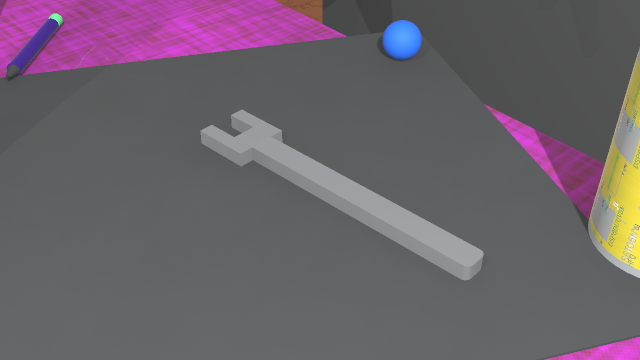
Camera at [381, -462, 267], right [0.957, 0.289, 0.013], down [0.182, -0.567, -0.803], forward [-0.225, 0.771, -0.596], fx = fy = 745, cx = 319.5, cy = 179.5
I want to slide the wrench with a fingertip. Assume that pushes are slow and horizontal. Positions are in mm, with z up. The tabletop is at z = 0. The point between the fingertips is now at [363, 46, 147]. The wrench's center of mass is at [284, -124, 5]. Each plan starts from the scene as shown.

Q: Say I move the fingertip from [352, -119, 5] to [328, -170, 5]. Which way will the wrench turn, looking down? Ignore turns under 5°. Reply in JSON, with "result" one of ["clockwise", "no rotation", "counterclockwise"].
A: {"result": "clockwise"}

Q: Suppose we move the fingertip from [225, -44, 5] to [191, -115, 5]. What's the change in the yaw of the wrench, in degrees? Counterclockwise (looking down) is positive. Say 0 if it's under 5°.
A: 24

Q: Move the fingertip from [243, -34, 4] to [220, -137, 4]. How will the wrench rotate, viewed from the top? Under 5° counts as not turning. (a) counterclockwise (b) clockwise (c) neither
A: a

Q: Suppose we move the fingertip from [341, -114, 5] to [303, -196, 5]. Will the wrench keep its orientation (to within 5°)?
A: No

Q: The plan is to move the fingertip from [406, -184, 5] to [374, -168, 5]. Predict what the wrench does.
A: It slides along with almost no turn.

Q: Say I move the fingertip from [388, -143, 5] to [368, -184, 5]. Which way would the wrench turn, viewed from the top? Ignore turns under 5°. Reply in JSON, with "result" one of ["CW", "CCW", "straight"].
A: {"result": "CW"}

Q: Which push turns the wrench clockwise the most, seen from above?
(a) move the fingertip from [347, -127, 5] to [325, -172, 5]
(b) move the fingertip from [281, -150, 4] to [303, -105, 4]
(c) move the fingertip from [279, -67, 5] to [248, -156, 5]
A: (a)
